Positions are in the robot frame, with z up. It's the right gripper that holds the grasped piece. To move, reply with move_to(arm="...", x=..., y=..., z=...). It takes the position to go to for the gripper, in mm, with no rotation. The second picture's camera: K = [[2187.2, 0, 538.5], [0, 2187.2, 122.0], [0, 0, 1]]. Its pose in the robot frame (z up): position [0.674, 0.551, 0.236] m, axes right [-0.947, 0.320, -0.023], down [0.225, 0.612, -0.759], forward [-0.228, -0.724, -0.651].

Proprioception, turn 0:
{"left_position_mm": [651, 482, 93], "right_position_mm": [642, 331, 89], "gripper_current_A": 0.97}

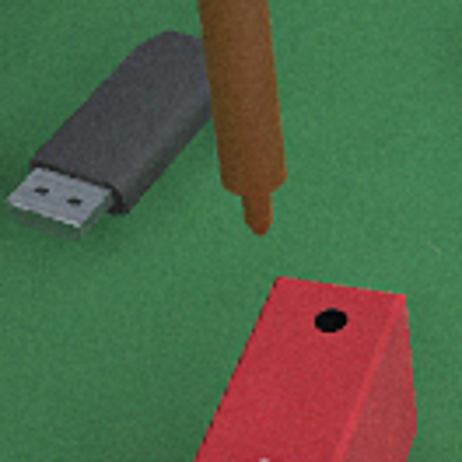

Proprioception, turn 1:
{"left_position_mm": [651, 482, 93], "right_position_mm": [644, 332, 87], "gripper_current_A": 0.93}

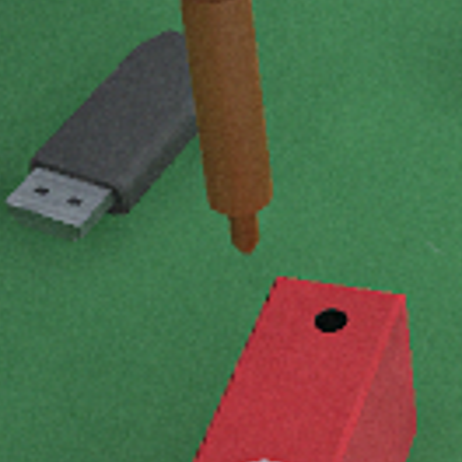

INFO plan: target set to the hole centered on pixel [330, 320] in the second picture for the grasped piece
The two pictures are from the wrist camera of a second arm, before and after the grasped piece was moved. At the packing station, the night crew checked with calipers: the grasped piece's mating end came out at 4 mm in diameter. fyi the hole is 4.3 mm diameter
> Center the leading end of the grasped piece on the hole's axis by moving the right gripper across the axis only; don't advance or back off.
move_to(arm="right", x=636, y=348, z=87)
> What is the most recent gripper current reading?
0.93 A
